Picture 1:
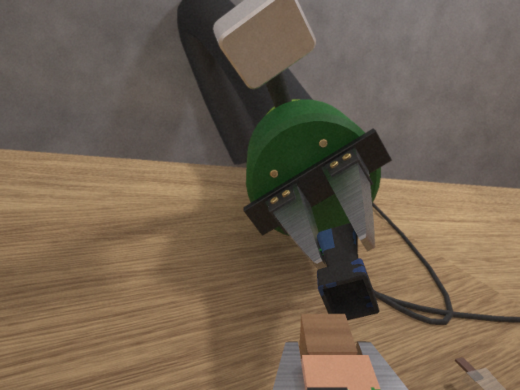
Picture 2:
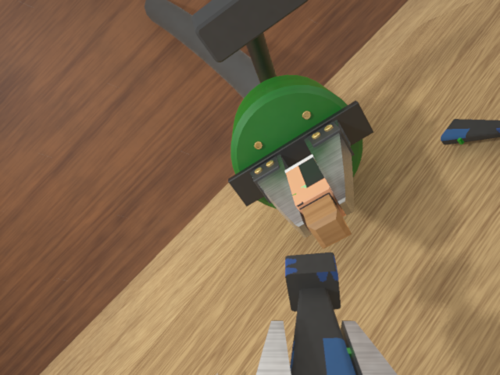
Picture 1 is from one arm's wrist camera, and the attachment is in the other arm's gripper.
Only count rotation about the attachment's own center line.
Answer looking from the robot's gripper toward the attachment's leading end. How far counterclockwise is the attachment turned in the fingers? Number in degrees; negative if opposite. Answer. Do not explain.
+11
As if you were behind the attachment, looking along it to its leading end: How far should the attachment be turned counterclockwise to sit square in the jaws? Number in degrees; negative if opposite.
-11
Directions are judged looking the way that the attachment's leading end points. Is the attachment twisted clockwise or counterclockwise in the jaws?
Counterclockwise
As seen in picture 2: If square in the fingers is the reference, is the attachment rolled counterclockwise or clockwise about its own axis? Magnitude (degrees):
11° counterclockwise
